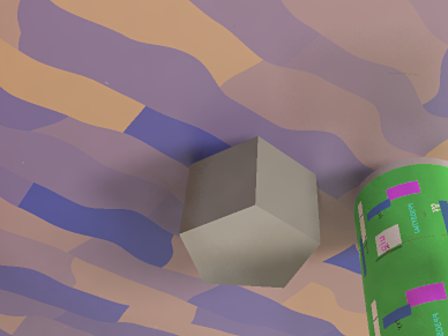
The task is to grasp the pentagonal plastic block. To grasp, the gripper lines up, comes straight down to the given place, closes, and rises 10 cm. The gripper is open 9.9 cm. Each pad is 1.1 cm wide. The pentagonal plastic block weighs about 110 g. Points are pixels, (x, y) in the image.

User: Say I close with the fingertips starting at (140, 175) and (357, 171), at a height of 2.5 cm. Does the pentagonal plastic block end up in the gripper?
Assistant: No.
